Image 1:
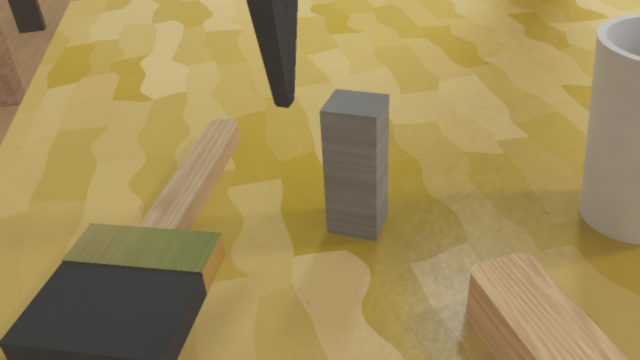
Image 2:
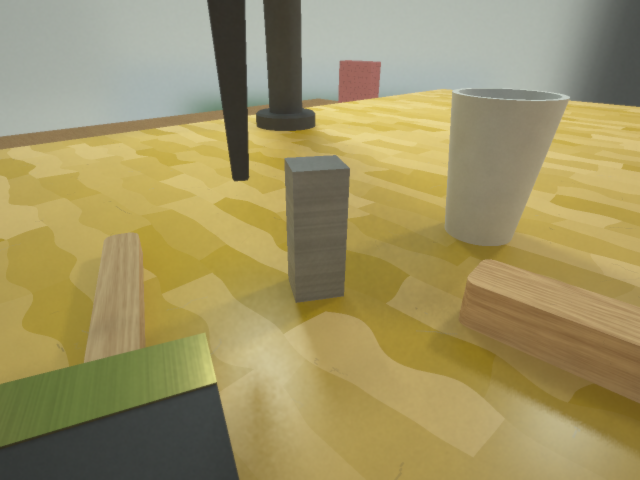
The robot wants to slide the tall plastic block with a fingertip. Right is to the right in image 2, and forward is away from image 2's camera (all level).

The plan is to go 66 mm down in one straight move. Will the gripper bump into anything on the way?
Yes.
